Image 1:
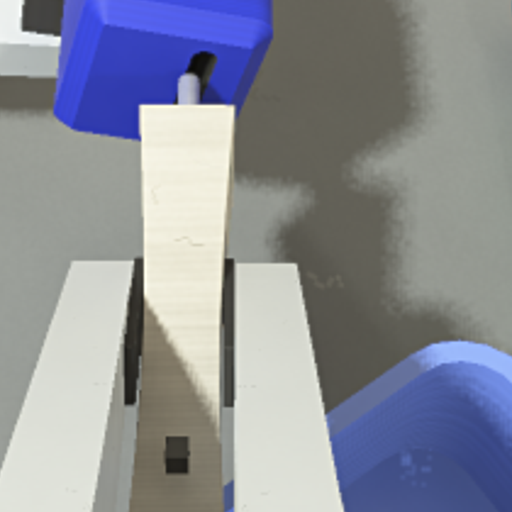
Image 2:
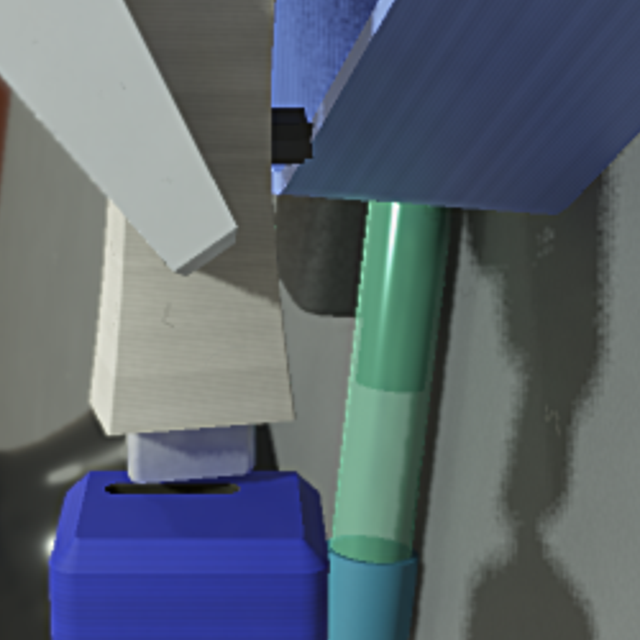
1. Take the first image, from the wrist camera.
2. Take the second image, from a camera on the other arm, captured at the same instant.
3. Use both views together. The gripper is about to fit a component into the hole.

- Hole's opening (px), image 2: (172, 488)
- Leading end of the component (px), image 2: (191, 474)
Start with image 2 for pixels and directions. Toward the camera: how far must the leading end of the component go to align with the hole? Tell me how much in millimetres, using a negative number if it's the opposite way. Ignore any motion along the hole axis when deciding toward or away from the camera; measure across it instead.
0
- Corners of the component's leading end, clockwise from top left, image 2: (130, 475), (247, 465), (252, 473), (134, 484)
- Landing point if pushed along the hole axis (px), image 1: (189, 95)
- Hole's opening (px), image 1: (193, 86)
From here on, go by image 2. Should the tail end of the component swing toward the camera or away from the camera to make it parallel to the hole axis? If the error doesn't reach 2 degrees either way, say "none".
none
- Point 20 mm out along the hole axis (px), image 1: (190, 228)
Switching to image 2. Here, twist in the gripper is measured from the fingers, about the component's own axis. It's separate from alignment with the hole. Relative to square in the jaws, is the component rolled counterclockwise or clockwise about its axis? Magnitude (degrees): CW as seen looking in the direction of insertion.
0 degrees
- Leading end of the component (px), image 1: (189, 105)
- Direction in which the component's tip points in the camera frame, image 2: [0.00, 0.96, 0.29]
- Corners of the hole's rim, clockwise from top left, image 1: (195, 51), (217, 55), (192, 118), (170, 115)
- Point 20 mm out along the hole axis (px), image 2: (170, 296)
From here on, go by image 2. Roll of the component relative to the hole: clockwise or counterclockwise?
Counterclockwise
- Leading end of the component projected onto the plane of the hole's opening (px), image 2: (191, 488)
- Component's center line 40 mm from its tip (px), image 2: (188, 73)
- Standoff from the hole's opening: 1 mm
